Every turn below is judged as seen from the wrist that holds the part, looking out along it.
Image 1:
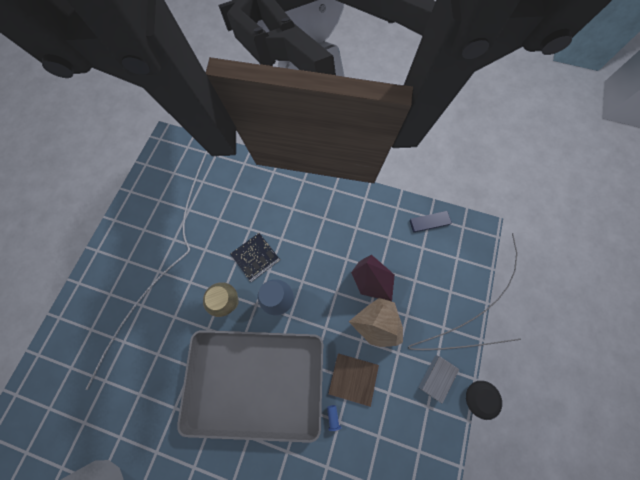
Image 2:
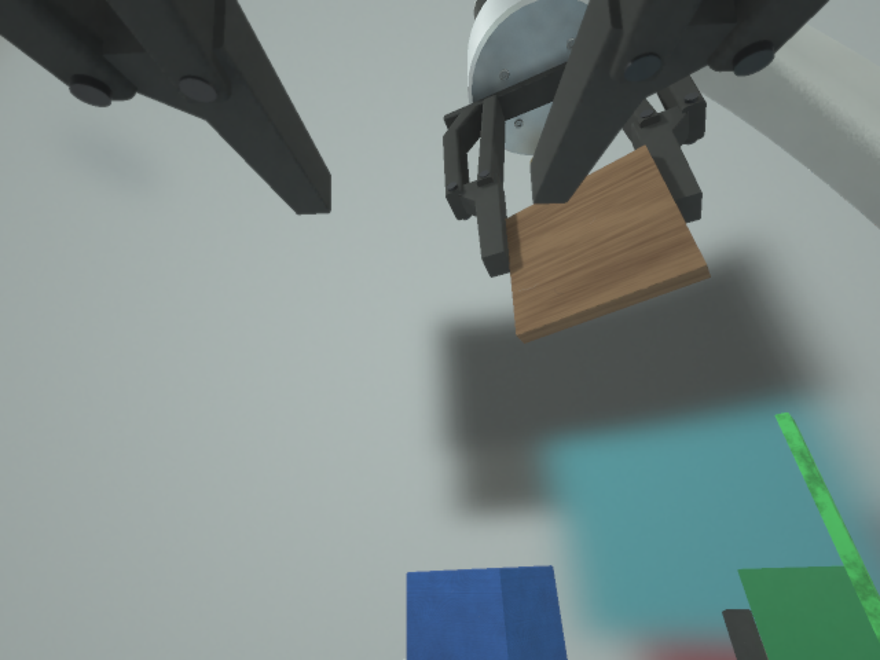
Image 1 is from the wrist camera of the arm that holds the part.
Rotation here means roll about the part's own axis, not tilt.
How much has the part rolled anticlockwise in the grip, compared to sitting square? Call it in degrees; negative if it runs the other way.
-12
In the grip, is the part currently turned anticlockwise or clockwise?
Clockwise
